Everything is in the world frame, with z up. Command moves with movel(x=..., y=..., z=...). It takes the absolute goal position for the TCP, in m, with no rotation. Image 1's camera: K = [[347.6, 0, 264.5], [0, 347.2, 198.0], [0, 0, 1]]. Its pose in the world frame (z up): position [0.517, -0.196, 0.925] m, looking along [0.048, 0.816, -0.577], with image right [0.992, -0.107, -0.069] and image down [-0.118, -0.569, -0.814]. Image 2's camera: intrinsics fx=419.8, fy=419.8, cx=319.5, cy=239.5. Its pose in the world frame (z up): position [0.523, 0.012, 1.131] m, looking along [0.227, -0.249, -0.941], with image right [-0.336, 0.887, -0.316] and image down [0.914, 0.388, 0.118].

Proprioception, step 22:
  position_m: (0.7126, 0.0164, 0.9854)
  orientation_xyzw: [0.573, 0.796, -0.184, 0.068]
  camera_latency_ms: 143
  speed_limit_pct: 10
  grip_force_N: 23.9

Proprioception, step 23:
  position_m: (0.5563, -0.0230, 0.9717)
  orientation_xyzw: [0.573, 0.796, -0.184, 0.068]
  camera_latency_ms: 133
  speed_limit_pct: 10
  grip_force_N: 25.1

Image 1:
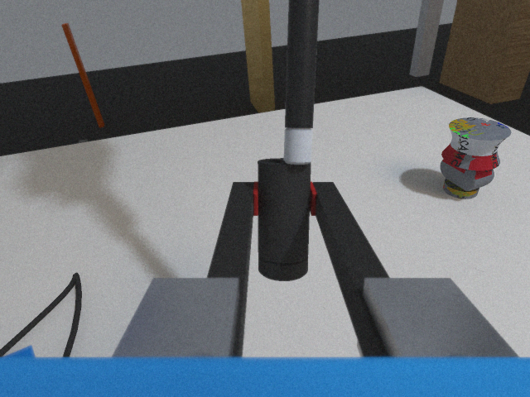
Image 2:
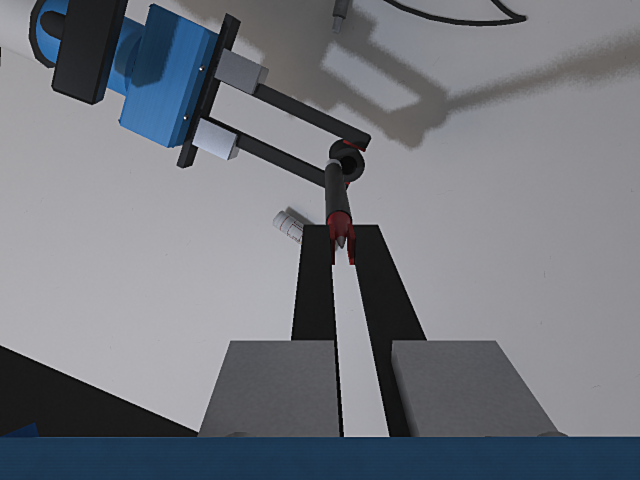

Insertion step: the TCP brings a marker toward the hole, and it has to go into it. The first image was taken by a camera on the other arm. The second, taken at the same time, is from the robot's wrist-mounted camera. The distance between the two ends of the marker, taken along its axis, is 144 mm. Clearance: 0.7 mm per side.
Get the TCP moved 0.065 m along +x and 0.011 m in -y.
movel(x=0.6213, y=-0.0340, z=0.9717)
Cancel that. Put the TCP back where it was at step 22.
movel(x=0.7126, y=0.0164, z=0.9854)
